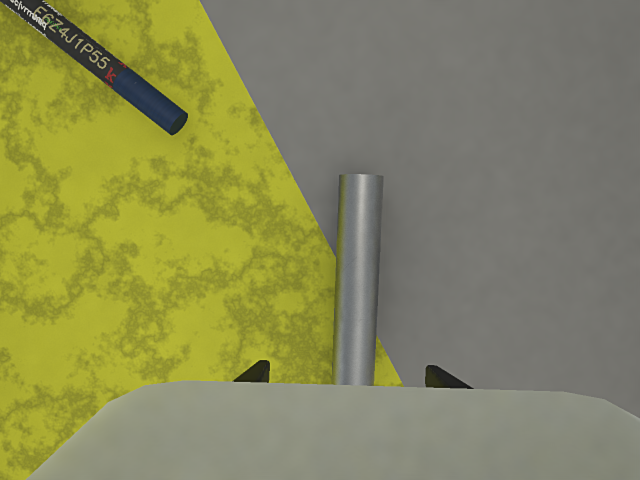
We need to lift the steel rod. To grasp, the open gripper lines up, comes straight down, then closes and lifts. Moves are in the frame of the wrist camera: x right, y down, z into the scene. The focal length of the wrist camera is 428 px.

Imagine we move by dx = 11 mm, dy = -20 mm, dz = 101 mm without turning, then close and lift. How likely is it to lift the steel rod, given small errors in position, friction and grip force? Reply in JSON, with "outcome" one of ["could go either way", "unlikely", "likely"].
{"outcome": "could go either way"}
